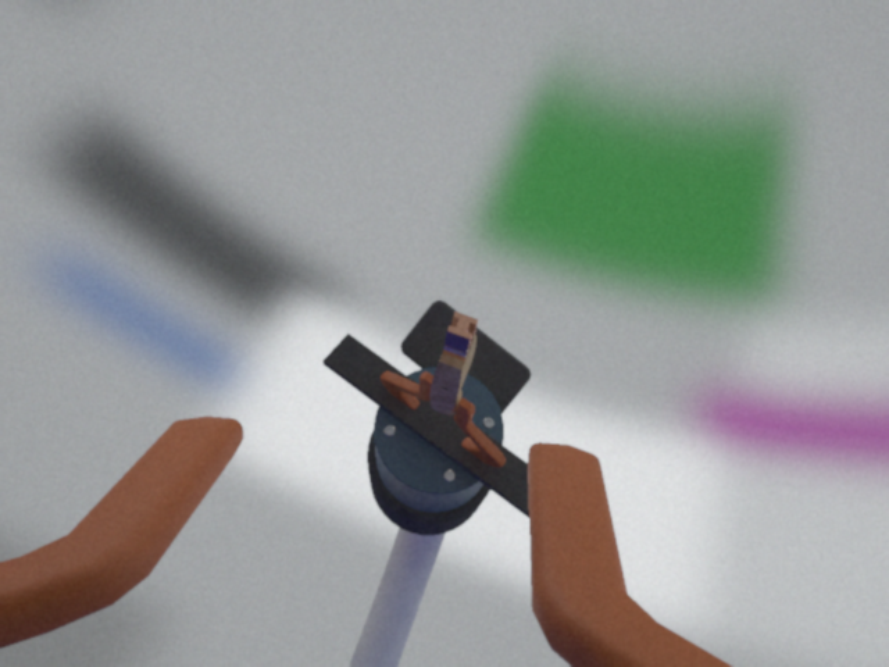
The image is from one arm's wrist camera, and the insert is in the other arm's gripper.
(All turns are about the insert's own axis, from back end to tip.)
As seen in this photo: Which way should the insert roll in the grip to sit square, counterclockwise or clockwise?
Clockwise
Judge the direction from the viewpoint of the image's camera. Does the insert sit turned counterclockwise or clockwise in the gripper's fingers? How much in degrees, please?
16° counterclockwise
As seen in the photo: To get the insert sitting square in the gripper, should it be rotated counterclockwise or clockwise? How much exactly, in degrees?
16° clockwise
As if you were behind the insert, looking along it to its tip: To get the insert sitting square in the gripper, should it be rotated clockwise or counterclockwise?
Counterclockwise
